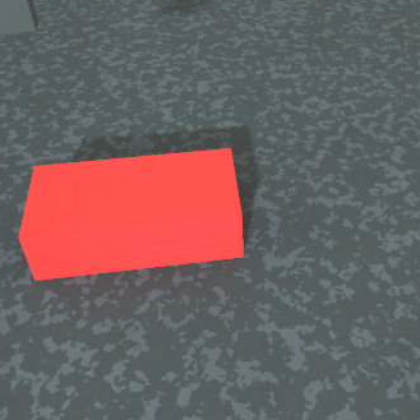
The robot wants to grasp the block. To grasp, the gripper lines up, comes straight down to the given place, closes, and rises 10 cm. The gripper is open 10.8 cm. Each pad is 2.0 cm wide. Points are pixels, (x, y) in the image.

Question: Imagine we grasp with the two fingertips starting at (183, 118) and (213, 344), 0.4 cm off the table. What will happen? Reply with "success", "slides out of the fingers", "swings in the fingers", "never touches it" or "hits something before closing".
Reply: success
